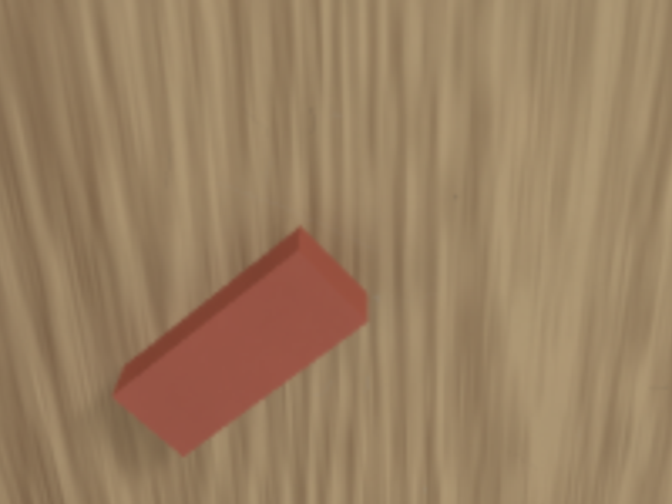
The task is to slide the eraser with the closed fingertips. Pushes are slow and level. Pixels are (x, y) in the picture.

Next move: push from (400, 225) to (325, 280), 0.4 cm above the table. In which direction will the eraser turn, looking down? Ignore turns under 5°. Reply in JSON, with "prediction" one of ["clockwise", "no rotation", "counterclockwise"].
{"prediction": "no rotation"}
